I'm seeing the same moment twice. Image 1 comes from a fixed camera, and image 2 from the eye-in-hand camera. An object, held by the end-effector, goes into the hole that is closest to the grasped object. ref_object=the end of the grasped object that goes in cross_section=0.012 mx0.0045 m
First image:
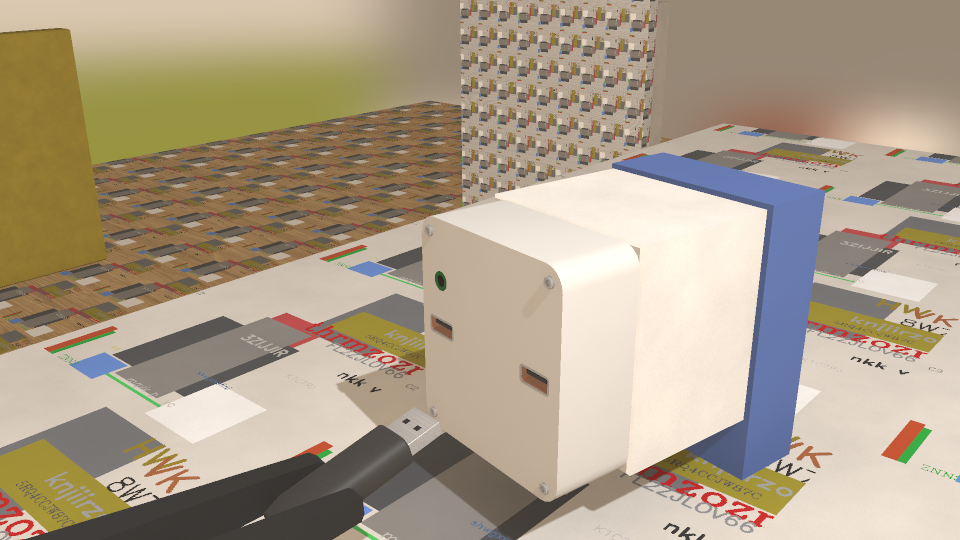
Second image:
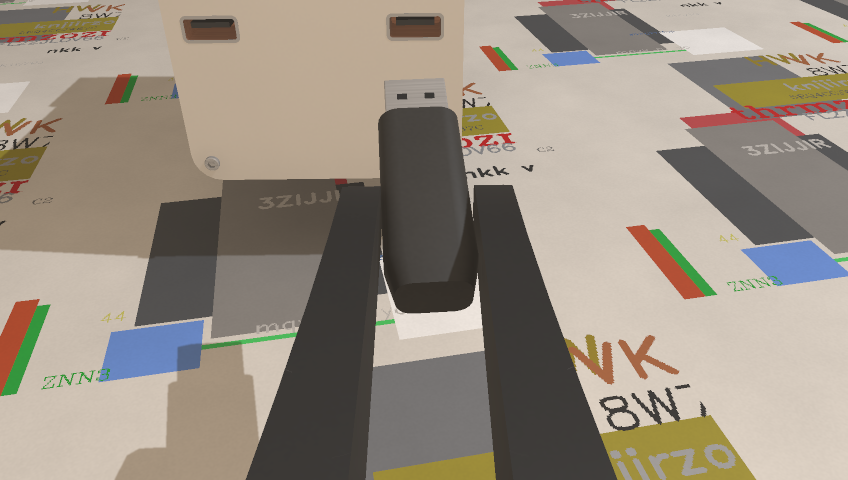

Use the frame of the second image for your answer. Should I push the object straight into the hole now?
Not yet. Tilt the object's tail end 4 deg left and 15 deg toward the camera, pivoting on its leading end. Then push it straight in.
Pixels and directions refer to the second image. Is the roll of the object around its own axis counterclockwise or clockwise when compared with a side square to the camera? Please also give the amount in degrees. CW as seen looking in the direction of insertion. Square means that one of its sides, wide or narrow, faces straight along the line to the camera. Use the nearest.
4 deg clockwise
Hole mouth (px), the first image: (534, 379)
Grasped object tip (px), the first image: (428, 419)
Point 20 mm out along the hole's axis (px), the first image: (484, 398)
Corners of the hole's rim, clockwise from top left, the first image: (521, 365), (547, 379), (547, 394), (521, 379)
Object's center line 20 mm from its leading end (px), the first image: (374, 459)
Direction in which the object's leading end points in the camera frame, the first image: [0.73, -0.47, 0.50]
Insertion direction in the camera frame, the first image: [0.79, -0.22, 0.57]
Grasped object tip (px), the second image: (414, 87)
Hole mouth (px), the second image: (415, 26)
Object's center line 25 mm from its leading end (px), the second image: (422, 173)
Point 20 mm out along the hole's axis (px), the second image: (414, 53)
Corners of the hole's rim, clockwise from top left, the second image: (389, 16), (440, 16), (440, 37), (390, 37)
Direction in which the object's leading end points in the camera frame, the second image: [-0.07, -0.75, 0.66]
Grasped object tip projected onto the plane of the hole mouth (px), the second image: (415, 26)
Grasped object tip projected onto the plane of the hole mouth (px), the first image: (534, 379)
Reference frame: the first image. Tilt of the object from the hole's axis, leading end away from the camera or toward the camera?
Toward
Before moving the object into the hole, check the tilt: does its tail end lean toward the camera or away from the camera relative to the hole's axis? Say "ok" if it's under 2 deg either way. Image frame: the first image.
Away
